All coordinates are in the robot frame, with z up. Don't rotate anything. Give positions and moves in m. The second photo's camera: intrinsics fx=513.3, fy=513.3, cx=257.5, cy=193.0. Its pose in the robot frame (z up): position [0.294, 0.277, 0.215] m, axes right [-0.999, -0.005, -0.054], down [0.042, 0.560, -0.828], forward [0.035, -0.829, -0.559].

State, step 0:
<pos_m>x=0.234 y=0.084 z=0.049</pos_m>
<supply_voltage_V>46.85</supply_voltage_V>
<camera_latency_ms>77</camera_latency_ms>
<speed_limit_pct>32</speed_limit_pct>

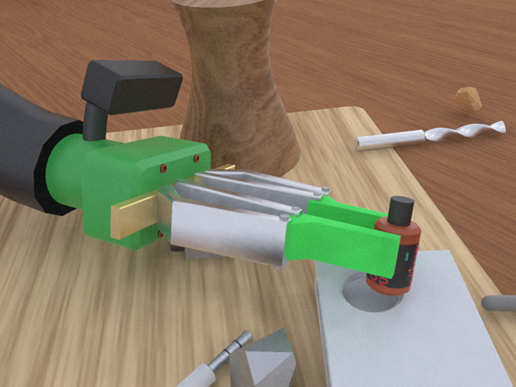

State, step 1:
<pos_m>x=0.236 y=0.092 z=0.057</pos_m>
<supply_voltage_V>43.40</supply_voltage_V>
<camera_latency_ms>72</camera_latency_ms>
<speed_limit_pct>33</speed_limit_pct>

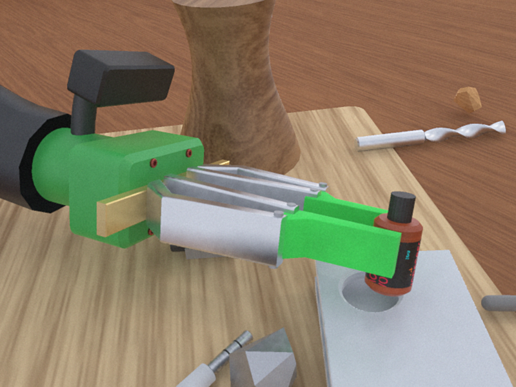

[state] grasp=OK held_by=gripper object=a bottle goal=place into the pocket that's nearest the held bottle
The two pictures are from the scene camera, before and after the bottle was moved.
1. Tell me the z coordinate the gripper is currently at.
0.057
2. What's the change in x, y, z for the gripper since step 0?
x=0.002 y=0.008 z=0.008
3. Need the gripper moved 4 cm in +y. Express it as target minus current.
x=0.000 y=0.040 z=0.000
